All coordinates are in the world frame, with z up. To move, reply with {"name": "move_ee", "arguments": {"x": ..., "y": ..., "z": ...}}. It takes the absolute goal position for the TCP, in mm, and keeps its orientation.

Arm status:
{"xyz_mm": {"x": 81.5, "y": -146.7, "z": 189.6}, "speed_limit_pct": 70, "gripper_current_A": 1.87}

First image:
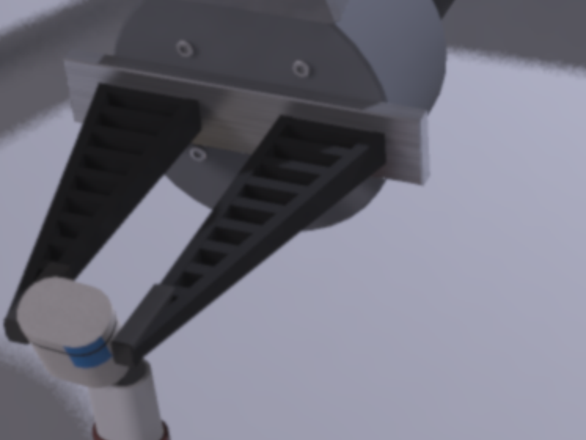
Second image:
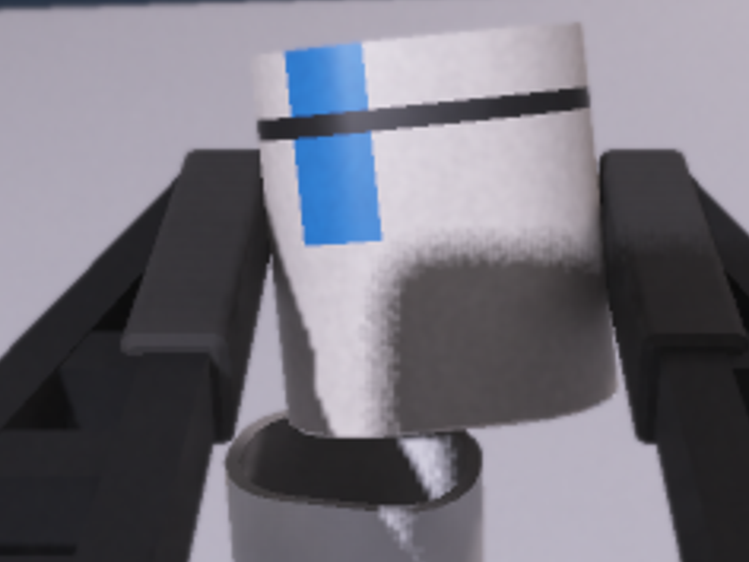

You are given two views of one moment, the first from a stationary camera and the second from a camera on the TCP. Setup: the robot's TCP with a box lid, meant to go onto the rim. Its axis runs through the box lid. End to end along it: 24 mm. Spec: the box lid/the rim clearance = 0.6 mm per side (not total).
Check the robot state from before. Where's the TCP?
{"x": 81.5, "y": -146.7, "z": 189.6}
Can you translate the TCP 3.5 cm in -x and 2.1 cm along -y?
{"name": "move_ee", "arguments": {"x": 46.5, "y": -167.7, "z": 189.6}}
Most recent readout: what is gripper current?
1.87 A
